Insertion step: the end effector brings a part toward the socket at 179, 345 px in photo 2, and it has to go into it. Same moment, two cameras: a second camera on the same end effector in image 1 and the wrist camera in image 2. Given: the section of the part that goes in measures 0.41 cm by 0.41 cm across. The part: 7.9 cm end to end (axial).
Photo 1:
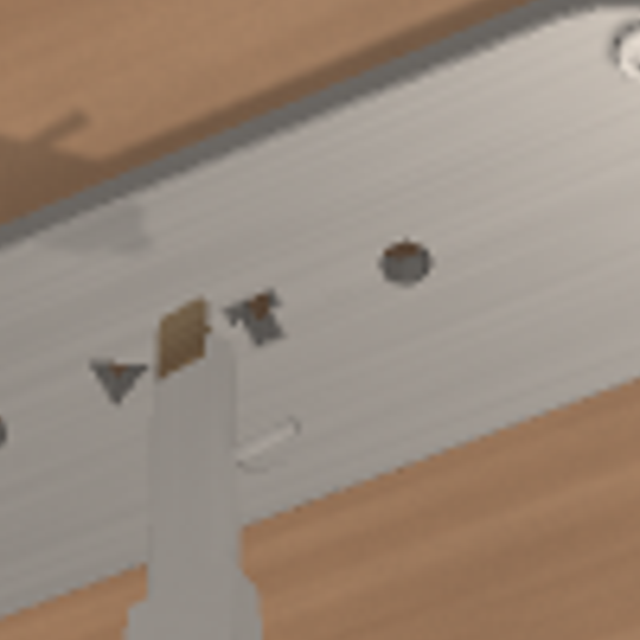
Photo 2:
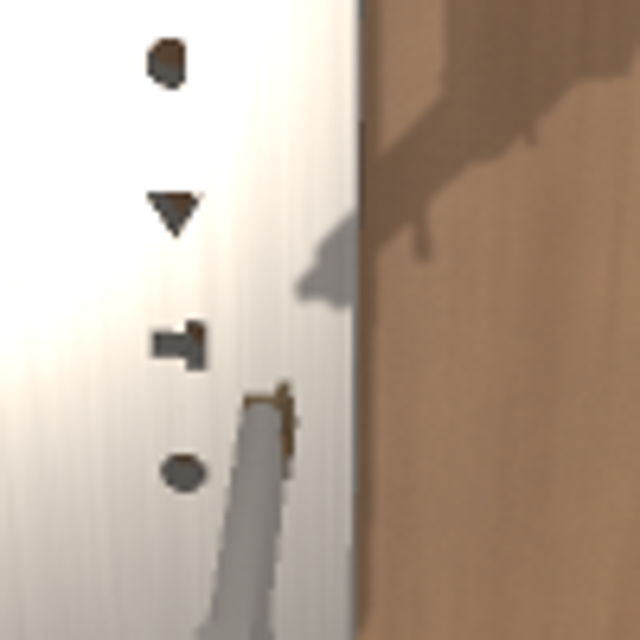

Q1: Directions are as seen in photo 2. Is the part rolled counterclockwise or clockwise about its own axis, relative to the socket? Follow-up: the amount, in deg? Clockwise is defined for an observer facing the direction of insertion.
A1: Unclear from this view: somewhere between 19° clockwise and 14° counterclockwise. I'd look again from closer, or from another side.

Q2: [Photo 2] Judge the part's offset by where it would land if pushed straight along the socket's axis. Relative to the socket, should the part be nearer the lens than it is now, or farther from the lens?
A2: Farther

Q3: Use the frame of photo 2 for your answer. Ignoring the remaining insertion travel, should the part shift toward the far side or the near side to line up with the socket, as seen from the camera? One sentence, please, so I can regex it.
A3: It should shift toward the far side.

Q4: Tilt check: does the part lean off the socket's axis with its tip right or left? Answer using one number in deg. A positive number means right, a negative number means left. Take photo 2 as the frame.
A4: 0
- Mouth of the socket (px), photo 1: (259, 321)
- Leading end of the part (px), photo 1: (194, 324)
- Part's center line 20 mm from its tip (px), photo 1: (193, 472)
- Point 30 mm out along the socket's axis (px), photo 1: (267, 536)
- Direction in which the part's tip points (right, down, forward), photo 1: [0.01, -0.56, 0.83]
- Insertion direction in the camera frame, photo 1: [0.01, -0.56, 0.83]
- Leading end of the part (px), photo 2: (269, 402)
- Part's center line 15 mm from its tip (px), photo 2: (255, 506)
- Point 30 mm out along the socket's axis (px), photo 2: (136, 545)
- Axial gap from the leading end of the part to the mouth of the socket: 11.9 mm
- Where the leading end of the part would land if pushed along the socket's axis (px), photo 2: (279, 330)
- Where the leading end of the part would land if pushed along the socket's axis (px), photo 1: (194, 248)
